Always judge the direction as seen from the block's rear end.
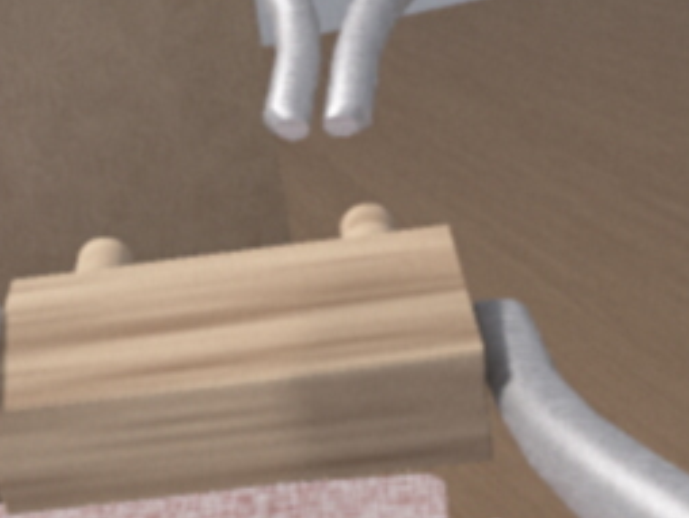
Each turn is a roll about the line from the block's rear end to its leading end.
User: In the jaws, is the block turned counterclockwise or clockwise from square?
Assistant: Counterclockwise
